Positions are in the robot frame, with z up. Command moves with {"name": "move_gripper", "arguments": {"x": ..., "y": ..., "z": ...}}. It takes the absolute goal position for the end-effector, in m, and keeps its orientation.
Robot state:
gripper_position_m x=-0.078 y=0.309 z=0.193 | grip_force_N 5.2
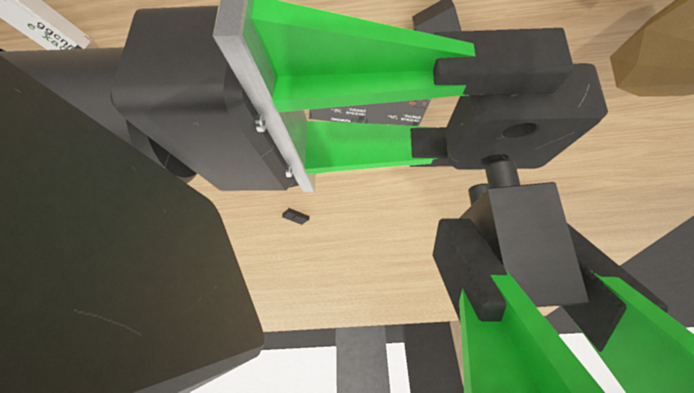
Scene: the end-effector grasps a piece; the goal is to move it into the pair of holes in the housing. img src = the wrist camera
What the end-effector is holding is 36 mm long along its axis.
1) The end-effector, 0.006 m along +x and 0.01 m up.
{"name": "move_gripper", "arguments": {"x": -0.072, "y": 0.309, "z": 0.203}}
